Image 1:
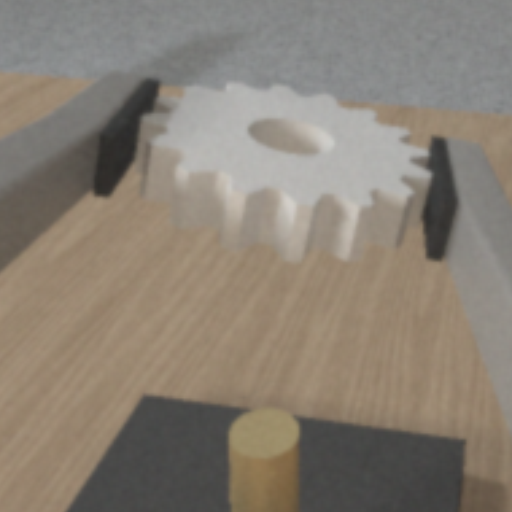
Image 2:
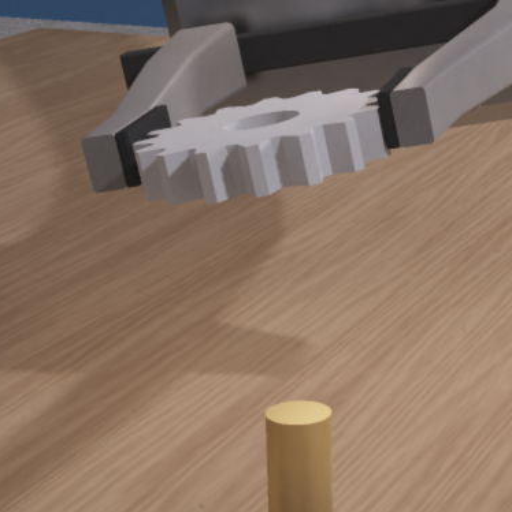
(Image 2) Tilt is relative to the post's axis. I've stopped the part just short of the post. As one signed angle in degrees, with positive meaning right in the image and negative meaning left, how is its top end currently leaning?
-10°
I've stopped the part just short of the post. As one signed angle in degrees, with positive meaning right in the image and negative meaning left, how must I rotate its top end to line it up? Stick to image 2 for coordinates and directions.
10°
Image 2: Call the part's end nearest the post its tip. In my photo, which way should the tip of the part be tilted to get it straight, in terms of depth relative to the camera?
Away from the camera
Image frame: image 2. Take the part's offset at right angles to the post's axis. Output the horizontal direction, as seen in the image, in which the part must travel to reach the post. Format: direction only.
right
